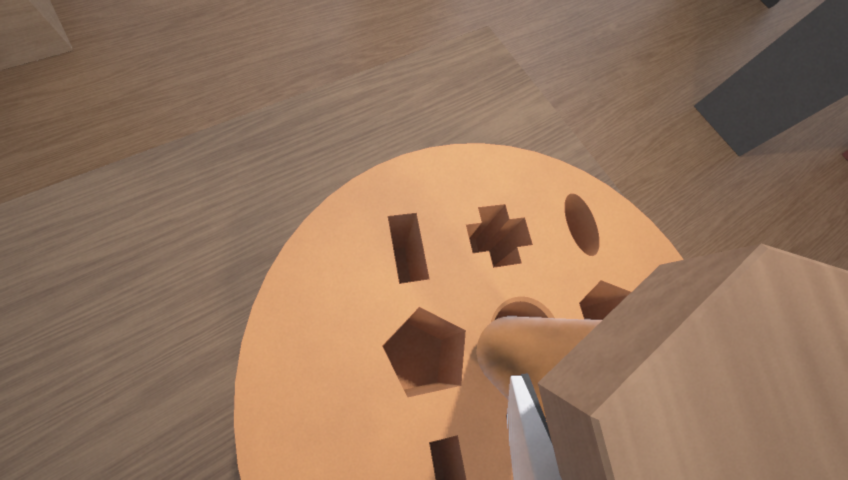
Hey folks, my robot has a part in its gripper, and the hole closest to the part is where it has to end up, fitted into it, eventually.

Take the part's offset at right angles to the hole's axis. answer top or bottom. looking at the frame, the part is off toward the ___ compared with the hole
bottom
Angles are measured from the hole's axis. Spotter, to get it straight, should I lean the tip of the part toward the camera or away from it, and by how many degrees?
Toward the camera, 11°
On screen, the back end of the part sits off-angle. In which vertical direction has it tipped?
Down
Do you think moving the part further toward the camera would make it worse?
Yes
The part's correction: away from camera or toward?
Away from the camera.
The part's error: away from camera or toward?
Toward the camera.
